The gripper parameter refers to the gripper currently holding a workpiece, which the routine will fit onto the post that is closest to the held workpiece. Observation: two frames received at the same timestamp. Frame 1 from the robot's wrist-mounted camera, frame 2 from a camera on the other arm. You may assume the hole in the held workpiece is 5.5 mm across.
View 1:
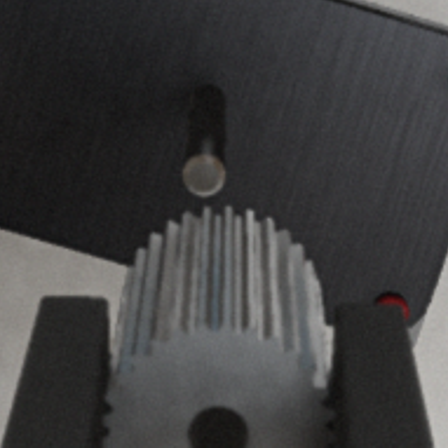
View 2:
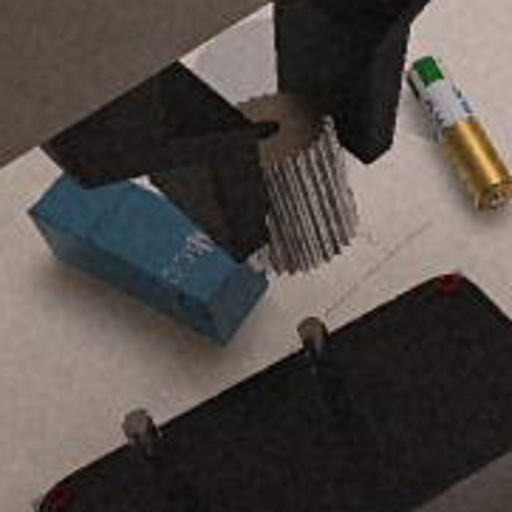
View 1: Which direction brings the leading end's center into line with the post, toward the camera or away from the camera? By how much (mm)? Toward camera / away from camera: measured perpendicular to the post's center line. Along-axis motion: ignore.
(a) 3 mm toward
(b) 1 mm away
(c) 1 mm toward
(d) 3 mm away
a

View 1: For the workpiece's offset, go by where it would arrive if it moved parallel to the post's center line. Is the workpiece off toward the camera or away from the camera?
away from the camera
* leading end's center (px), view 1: (221, 301)
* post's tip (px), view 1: (203, 177)
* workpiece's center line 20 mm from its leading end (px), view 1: (218, 425)
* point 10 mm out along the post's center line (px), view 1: (201, 216)
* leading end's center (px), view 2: (298, 231)
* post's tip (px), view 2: (310, 324)
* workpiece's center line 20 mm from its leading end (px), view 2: (265, 136)
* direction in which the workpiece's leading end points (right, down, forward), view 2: [0.20, 0.75, 0.63]
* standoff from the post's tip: 23 mm
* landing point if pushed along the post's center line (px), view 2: (330, 322)
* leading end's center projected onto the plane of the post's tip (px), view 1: (223, 200)

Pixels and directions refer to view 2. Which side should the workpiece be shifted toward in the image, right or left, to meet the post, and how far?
Left, 4 mm

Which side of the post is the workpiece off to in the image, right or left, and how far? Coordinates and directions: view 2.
Right, 4 mm

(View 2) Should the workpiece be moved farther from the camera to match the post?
Yes

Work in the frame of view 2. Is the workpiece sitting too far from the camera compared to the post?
No
